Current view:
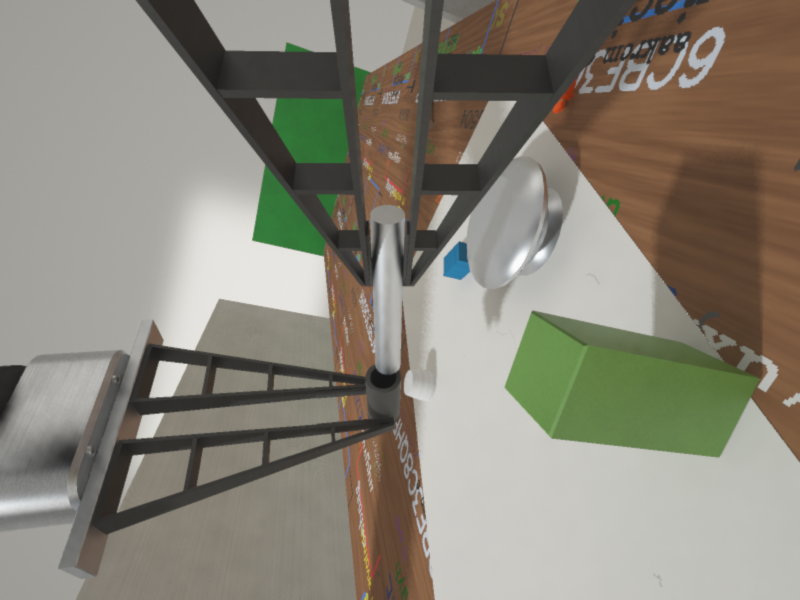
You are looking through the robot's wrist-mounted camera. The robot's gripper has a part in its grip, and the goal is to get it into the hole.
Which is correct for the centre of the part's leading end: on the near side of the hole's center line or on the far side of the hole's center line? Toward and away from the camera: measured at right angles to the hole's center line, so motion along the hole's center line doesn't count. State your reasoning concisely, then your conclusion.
Tip at [387, 364], hole at [383, 376]
Gap along the axis ≈ 0.7 mm
Pushed straight in, it lands at [387, 365]
Its miss has a component of 11.4 px to the far side
Scale that way ≈ 1.82 px/mm
Offset = 11.4 / 1.82 = 6.3 mm
Final answer: Far side

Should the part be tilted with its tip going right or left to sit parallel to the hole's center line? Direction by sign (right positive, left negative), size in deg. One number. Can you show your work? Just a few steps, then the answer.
Tip at [387, 364]
50 mm back along its center line: [387, 286]
If it were straight, that would be at [388, 291]
The difference has a component of 0.6 px left
At about 2.59 px/mm, that's 0.6 / 2.59 = 0.2 mm
Its back end leans asin(0.2 / 50) = 0° that way
Final answer: 0

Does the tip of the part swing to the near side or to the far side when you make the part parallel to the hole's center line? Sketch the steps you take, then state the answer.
If it were straight, the part would be seen about 34° from end-on
It's seen about 37° from end-on
Its back end leans 37 - 34 = 3° to the far side, so its tip points to the near side
Final answer: Far side

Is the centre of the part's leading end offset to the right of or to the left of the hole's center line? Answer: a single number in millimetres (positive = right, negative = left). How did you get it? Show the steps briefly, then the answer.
Tip at [387, 364], hole at [383, 376]
Gap along the axis ≈ 0.7 mm
Pushed straight in, it lands at [387, 365]
Its miss has a component of 4.7 px right
Scale that way ≈ 2.14 px/mm
Offset = 4.7 / 2.14 = 2.2 mm
Final answer: 2.2

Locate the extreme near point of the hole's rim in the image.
[383, 388]

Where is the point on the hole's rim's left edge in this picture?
[370, 376]

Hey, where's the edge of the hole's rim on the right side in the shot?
[396, 376]

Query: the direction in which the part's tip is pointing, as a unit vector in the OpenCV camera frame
[-0.02, 0.71, 0.70]

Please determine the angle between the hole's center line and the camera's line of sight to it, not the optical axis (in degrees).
32 degrees

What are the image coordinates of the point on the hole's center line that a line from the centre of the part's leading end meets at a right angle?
[383, 375]
